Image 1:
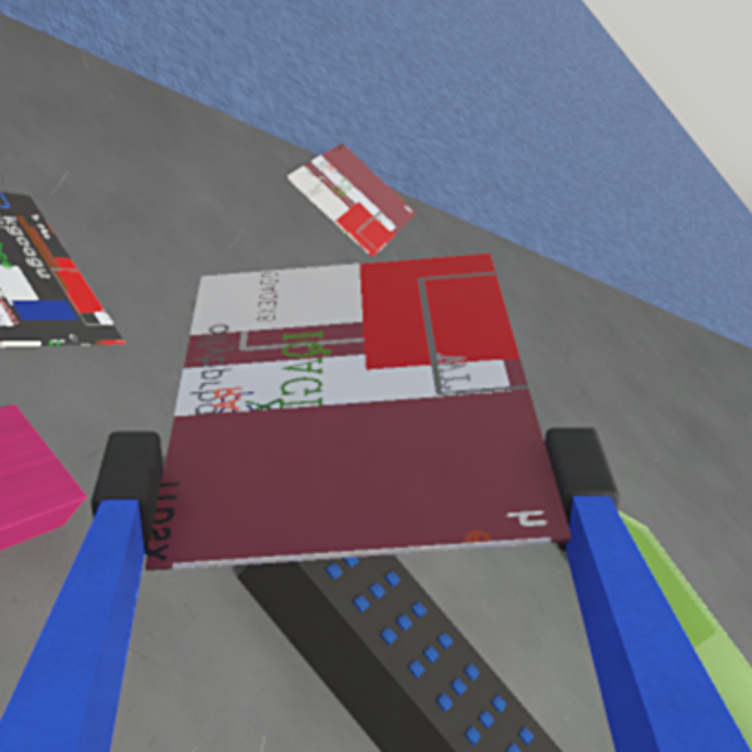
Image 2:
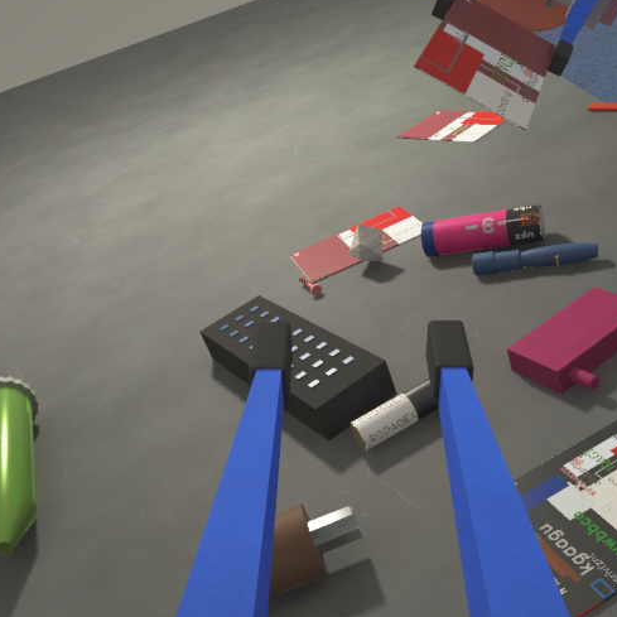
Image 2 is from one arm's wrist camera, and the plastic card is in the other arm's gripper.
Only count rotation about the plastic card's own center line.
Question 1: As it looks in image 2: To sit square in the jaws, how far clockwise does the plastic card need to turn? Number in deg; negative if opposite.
-4
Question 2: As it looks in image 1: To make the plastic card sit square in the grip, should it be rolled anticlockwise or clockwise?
clockwise
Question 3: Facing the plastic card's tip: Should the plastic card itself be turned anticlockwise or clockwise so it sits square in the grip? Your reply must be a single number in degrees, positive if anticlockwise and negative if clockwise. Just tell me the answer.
4
